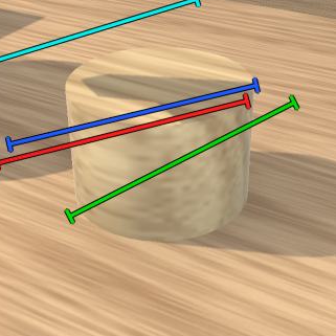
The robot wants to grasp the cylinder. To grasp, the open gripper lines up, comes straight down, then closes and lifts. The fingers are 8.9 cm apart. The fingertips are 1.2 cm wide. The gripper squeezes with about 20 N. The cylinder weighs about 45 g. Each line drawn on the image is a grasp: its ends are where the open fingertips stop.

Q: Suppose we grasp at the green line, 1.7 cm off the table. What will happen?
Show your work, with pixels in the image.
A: Open fingertips: [69, 216] and [294, 102]
Way in: clear.
The fingers overlap it by 1.8 cm from their tips.
Width at the pads: 4.9 cm
Once gripped, the pads press on it about 15° from head-on.
Weight: about 45 g
Center of mass: [161, 137], 1.3 cm horizontally from the middle of where it's gripped
The pads can hold that.
Answer: It's held firmly, and lifts cleanly.
